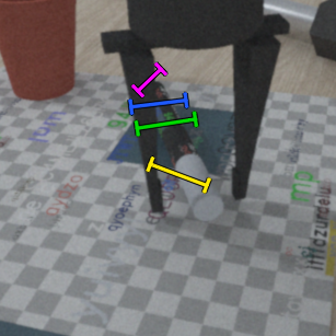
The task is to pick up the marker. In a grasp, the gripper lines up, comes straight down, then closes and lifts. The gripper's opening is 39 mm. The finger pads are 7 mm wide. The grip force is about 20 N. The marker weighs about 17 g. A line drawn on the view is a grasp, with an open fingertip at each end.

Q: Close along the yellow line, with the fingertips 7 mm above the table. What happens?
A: A finger hits the marker on the way in.
